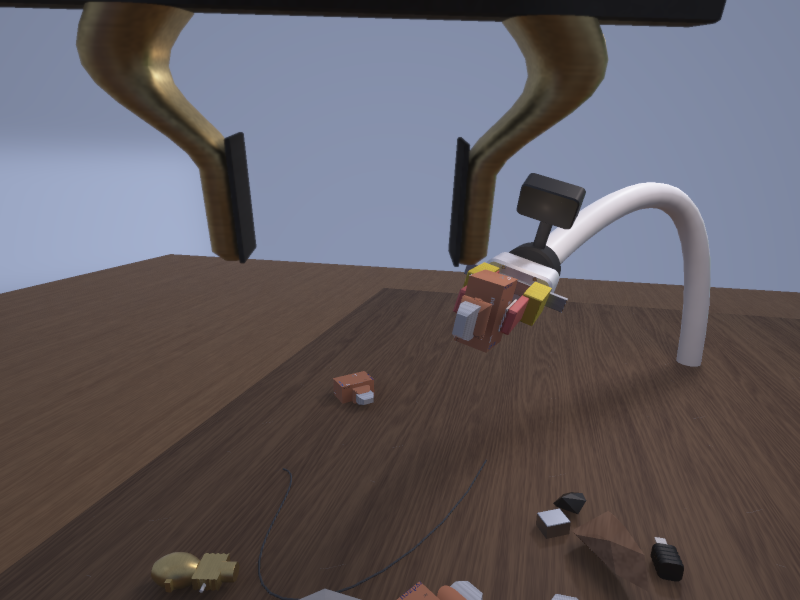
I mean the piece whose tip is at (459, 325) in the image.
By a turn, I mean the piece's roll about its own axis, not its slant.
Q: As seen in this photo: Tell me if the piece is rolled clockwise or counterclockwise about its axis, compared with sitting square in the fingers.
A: Counterclockwise
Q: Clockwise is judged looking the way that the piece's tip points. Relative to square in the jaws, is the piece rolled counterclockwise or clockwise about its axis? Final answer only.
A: Clockwise
